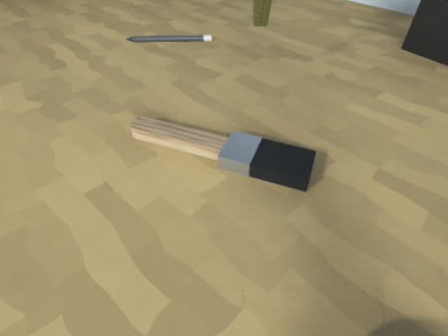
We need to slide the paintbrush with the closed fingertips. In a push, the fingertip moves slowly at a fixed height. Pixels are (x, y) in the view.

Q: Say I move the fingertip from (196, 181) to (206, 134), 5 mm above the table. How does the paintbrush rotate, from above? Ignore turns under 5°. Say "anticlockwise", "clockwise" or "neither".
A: clockwise
